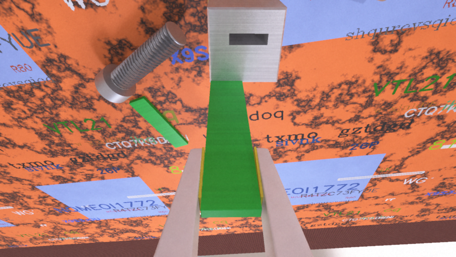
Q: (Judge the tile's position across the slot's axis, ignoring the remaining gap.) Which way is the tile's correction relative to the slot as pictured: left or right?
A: Right
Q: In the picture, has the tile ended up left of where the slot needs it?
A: Yes
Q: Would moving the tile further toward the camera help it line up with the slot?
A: Yes
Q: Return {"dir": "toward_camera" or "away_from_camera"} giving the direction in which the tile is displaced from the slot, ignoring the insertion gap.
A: {"dir": "away_from_camera"}
